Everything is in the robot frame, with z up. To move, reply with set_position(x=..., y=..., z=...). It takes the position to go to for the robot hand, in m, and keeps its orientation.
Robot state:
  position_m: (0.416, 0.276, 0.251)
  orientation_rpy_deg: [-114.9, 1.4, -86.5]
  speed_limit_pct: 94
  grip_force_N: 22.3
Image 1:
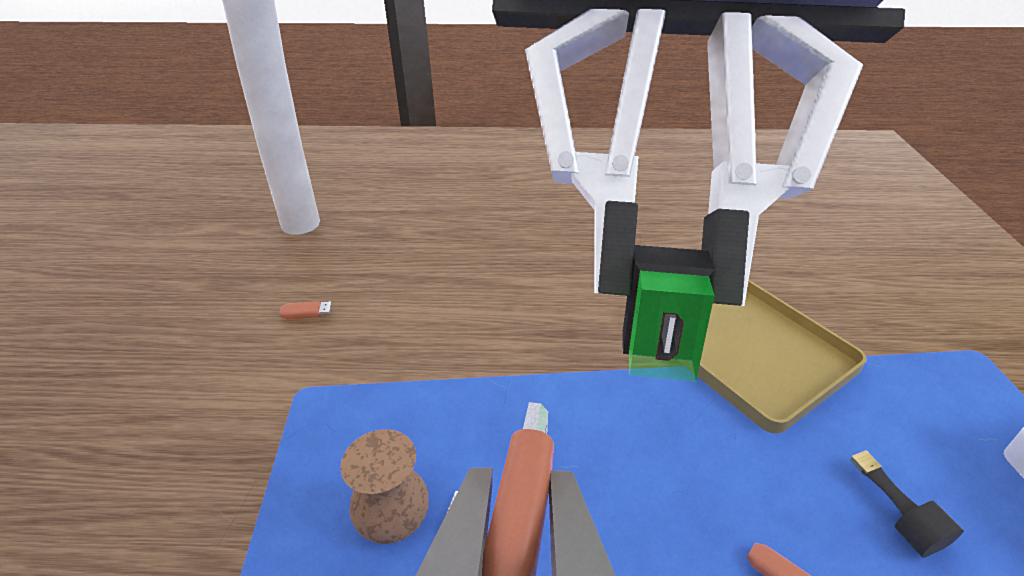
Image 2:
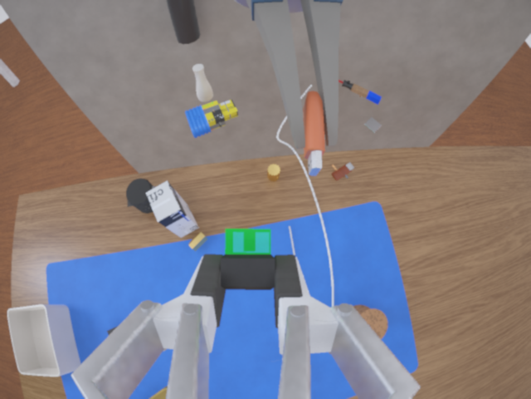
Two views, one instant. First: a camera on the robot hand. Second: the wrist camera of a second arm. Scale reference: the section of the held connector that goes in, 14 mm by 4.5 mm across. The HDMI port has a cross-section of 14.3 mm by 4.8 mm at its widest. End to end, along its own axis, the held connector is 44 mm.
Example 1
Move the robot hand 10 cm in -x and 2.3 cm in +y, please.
set_position(x=0.316, y=0.299, z=0.251)
